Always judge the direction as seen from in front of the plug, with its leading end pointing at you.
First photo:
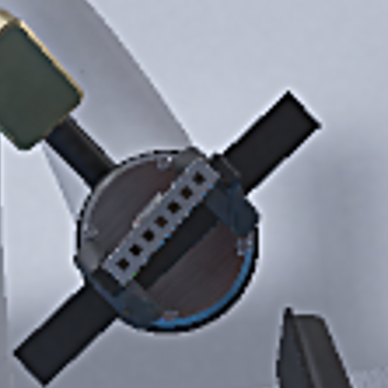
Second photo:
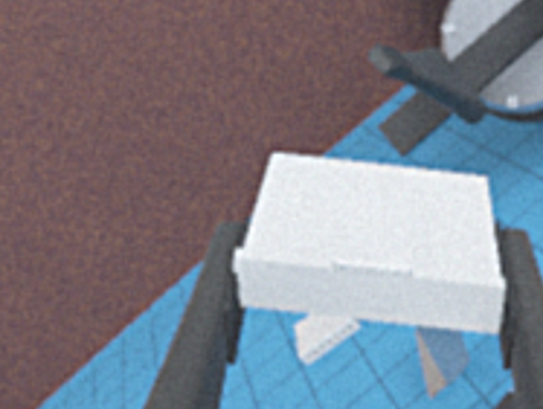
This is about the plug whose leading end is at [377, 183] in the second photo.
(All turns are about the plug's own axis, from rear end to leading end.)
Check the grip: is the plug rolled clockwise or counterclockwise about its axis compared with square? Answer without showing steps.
counterclockwise
